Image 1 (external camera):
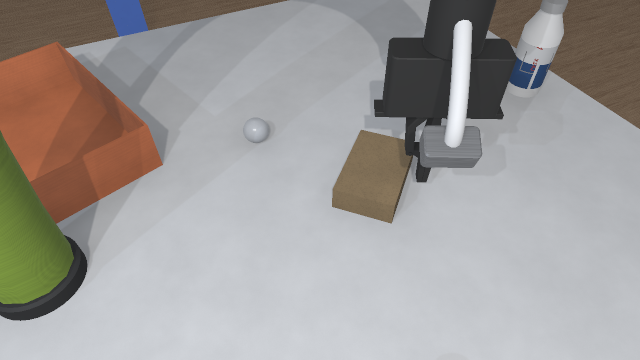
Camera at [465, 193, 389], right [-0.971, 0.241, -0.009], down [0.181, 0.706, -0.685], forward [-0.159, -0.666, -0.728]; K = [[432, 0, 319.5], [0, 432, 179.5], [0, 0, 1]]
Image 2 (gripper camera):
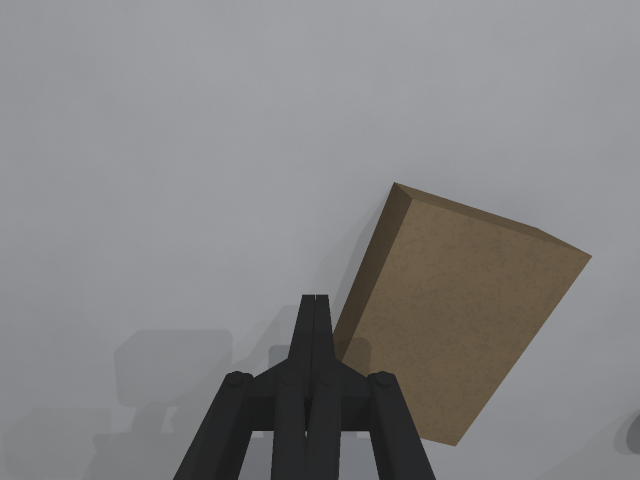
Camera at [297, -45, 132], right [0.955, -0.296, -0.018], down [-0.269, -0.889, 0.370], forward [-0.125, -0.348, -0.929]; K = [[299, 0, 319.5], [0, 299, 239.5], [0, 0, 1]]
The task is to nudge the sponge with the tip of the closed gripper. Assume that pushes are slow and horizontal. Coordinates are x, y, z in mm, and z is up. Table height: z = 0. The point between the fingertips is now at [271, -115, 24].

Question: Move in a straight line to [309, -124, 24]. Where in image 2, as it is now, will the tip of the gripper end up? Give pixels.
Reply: [407, 303]

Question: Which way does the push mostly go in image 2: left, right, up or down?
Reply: right

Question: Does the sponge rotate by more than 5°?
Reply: Yes.

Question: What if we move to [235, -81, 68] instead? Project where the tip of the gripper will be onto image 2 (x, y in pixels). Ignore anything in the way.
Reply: [141, 332]

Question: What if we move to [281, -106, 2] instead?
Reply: [331, 262]

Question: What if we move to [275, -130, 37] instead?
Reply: [334, 355]

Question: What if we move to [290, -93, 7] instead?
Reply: [340, 236]

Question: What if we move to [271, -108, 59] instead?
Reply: [305, 356]

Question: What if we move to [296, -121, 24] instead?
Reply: [374, 305]
